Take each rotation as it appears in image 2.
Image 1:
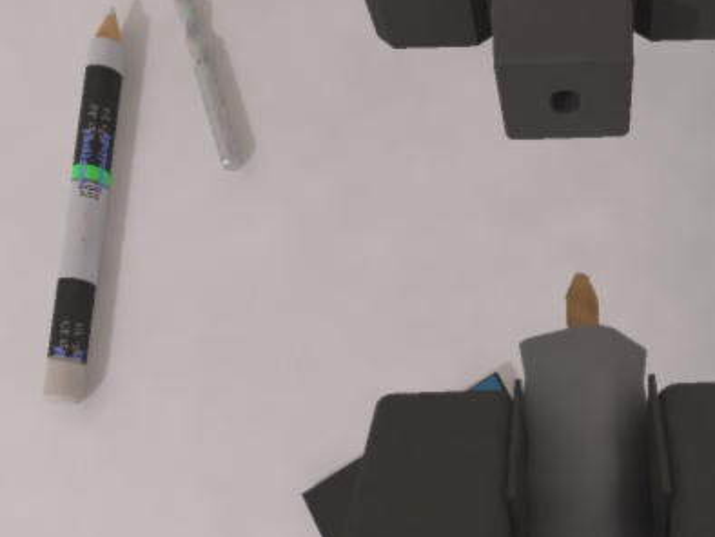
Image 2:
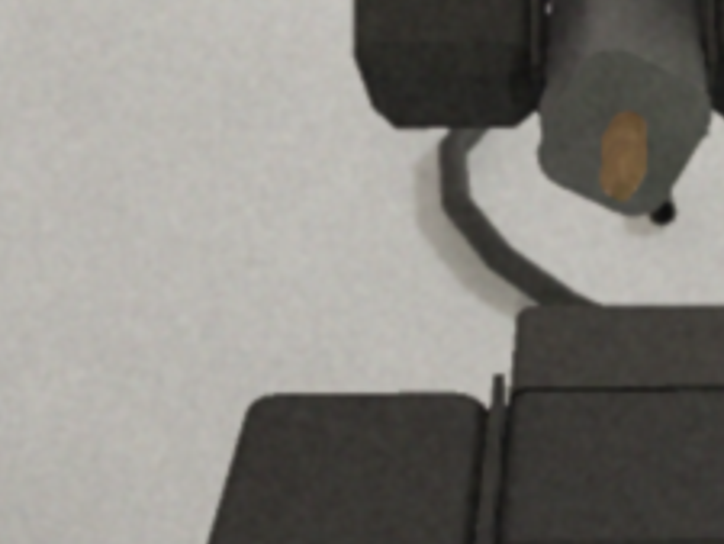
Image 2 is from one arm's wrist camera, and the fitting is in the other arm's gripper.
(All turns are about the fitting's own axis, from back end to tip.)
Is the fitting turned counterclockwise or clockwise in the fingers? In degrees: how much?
clockwise, 29°
